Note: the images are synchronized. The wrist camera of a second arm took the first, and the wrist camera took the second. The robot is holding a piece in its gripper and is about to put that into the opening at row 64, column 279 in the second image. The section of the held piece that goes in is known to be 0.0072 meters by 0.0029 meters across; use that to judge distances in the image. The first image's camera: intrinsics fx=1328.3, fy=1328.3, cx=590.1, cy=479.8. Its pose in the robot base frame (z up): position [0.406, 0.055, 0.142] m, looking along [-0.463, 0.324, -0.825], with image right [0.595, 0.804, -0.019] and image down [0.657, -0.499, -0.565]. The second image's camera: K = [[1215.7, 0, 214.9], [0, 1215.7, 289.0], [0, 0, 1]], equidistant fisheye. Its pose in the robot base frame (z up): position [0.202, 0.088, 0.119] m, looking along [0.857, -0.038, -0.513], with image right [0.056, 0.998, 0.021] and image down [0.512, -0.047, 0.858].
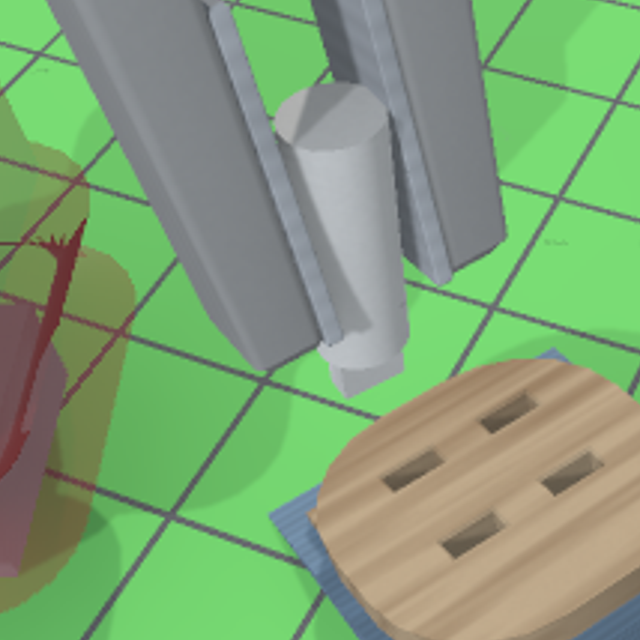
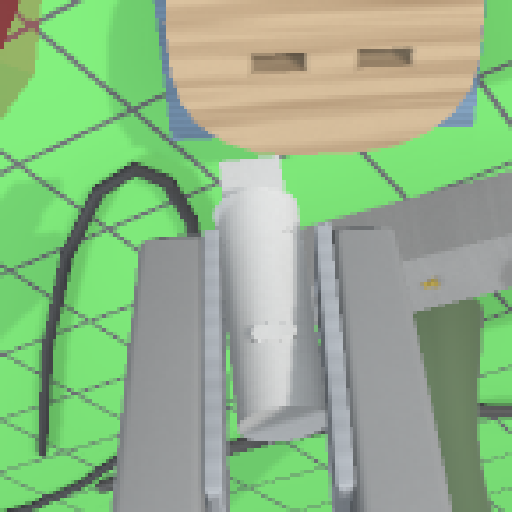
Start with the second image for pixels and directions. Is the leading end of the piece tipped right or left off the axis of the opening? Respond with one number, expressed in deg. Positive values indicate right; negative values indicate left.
-4
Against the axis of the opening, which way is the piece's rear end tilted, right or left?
right
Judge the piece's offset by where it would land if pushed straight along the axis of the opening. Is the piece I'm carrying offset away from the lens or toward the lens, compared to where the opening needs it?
It's offset toward the lens.
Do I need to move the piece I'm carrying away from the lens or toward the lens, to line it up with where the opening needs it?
I need to move it away from the lens.
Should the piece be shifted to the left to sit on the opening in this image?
No
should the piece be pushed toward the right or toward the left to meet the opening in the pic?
toward the right
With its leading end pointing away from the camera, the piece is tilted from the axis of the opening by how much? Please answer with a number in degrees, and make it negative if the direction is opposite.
-10
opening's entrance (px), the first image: [473, 533]
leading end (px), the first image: [368, 377]
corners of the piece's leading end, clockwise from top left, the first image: [332, 383], [390, 354], [405, 371], [346, 401]
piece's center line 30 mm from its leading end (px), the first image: [336, 154]
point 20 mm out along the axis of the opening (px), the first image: [439, 415]
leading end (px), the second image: [249, 165]
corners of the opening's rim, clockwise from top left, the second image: [251, 57], [306, 54], [306, 72], [252, 75]
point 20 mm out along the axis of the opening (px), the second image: [286, 164]
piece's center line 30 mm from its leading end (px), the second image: [279, 389]
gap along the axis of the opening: 0.0251 m
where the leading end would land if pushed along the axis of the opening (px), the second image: [244, 37]
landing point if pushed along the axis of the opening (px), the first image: [419, 528]
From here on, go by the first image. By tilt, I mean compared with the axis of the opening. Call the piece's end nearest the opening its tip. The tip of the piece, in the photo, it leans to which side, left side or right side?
left
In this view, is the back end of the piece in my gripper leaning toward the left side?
No
